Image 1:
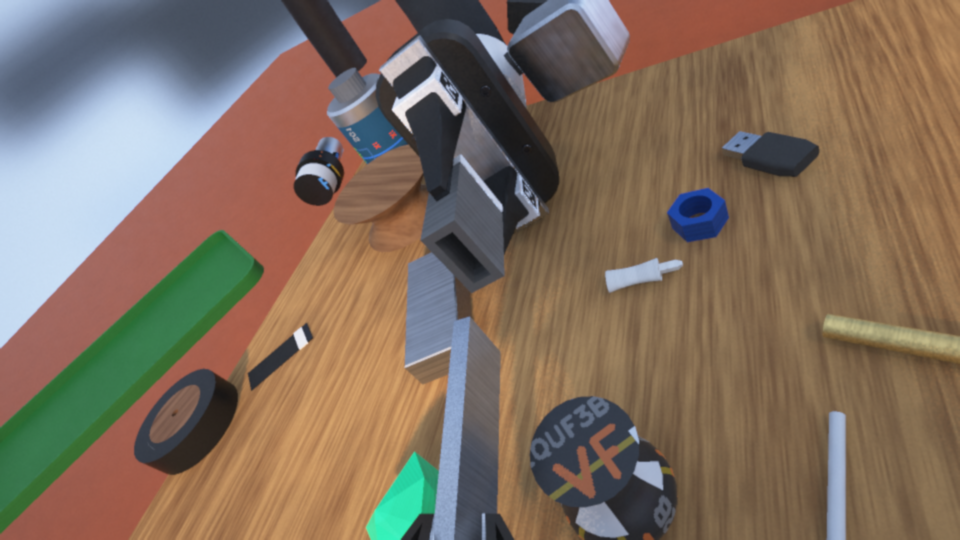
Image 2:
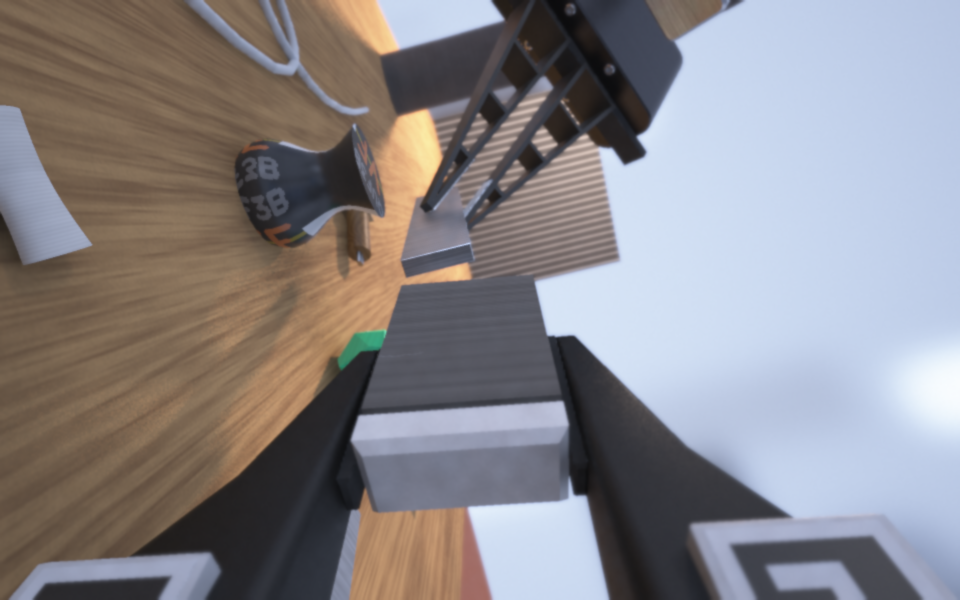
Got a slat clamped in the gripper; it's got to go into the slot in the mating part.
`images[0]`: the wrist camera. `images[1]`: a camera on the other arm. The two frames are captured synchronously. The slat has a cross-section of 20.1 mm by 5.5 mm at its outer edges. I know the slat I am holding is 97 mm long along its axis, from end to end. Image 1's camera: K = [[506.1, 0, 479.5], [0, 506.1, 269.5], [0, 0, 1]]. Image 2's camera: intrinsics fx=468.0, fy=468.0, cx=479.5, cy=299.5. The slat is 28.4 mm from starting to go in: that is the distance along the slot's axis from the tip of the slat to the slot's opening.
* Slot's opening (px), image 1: [463, 258]
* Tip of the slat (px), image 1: [478, 336]
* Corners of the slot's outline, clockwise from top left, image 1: [434, 242], [452, 231], [491, 274], [473, 283]
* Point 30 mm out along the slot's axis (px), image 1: [459, 321]
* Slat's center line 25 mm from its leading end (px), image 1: [473, 411]
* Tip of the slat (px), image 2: [437, 260]
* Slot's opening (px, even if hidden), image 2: [470, 307]
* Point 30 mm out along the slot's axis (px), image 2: [472, 255]
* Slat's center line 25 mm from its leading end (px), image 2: [438, 237]
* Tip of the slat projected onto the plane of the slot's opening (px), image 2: [427, 311]
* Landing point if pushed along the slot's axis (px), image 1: [479, 276]
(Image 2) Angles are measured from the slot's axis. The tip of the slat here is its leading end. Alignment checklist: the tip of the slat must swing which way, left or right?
left
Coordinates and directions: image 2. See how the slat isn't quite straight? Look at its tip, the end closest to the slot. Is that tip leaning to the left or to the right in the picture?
Right
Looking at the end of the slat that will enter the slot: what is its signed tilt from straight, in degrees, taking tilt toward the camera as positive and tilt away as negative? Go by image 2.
7°
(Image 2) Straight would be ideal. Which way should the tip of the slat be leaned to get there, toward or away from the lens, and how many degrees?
Away from the lens, 7°
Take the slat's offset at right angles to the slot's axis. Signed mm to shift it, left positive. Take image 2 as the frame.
-9 mm
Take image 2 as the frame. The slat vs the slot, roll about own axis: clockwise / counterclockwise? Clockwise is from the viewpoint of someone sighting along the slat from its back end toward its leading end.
Clockwise
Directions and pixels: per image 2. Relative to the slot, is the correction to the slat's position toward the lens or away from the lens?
Toward the lens
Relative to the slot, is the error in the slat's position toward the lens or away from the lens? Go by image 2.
Away from the lens
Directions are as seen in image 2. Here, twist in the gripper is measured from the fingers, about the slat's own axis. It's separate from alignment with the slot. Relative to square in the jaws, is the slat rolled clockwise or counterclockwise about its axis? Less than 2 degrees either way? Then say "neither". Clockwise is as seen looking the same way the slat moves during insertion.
Counterclockwise
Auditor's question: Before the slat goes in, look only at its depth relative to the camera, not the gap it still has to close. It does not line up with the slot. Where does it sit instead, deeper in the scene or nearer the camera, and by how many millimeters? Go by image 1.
Deeper in the scene, 8 mm
